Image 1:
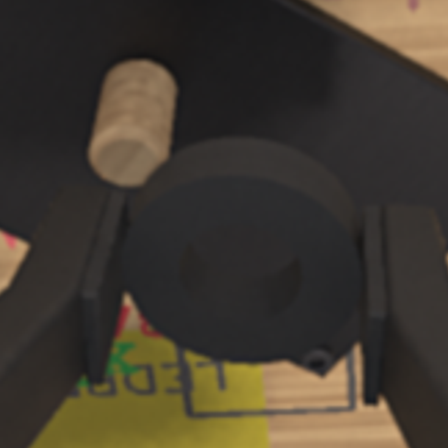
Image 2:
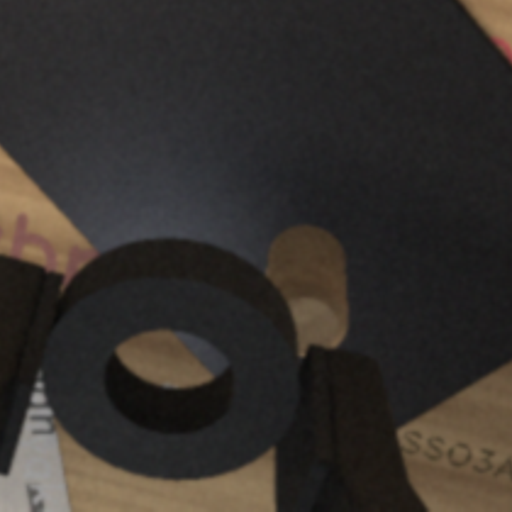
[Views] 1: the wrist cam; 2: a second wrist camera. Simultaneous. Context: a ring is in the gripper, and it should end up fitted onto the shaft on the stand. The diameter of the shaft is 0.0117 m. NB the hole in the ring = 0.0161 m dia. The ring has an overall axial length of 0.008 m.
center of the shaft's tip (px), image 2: (305, 326)
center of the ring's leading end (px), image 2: (174, 338)
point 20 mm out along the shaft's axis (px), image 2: (304, 429)
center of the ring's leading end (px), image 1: (245, 231)
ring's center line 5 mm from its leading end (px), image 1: (242, 258)
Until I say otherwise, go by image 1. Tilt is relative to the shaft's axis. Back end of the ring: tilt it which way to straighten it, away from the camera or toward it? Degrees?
Away from the camera, 4°
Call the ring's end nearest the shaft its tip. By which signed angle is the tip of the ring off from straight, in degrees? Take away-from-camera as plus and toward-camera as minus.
+4°
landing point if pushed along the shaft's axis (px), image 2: (185, 282)
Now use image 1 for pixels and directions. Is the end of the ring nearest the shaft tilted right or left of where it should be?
right
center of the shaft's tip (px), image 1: (127, 162)
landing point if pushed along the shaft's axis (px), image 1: (246, 166)
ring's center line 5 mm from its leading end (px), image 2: (171, 367)
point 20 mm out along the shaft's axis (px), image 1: (109, 274)
